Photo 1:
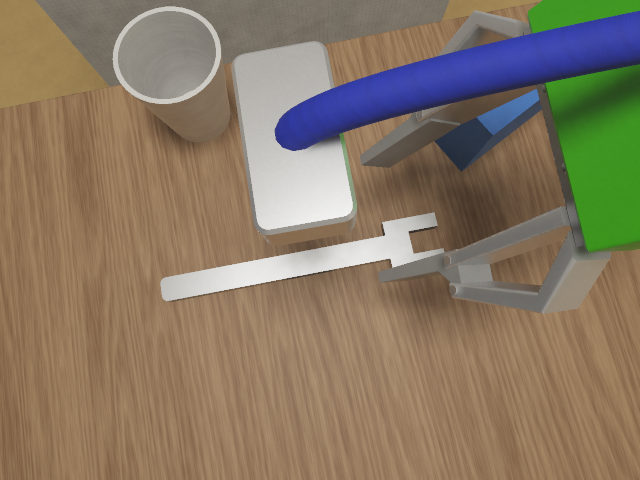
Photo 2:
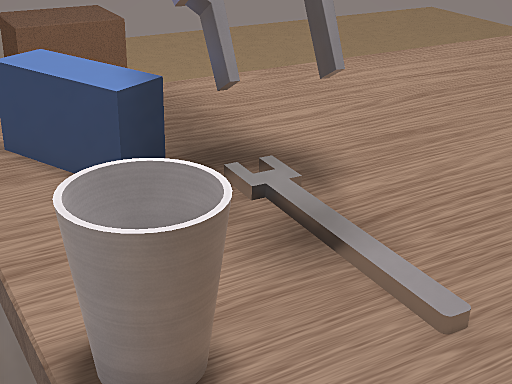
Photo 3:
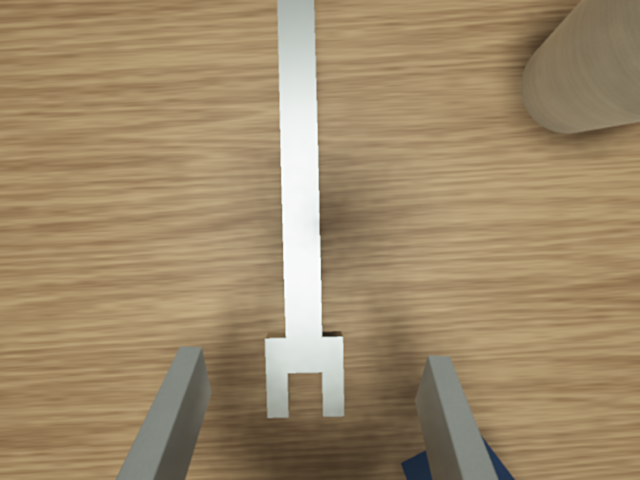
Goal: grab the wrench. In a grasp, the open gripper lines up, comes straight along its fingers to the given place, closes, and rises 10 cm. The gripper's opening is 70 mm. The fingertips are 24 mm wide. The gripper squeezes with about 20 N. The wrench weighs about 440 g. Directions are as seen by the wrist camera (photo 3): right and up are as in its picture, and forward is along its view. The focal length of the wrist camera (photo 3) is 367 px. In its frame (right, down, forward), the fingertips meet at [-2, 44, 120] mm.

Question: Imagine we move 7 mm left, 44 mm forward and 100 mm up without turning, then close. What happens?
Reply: The fingers miss it, and close on air.

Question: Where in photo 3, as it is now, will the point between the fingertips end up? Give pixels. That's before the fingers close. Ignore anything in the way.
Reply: [300, 114]

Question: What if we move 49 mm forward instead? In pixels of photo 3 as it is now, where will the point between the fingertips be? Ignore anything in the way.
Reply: [315, 336]

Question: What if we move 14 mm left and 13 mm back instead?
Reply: [264, 392]
